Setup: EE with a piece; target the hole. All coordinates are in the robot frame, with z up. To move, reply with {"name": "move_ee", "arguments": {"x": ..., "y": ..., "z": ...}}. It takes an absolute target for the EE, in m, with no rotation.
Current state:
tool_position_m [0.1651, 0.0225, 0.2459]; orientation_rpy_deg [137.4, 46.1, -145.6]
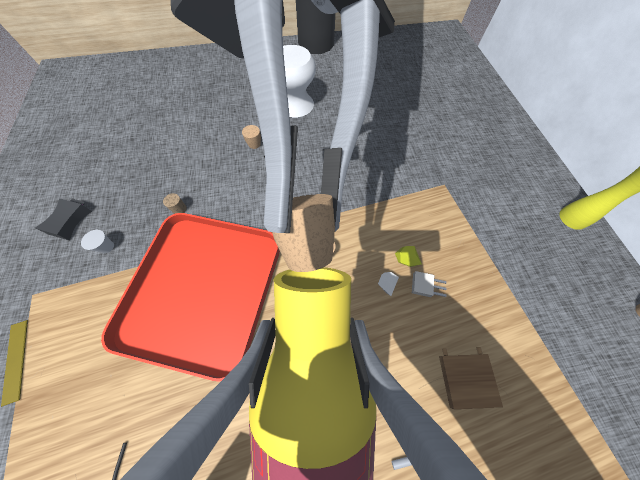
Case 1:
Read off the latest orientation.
[137.4, 46.1, -145.6]
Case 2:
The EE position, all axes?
[0.1651, 0.0225, 0.2459]
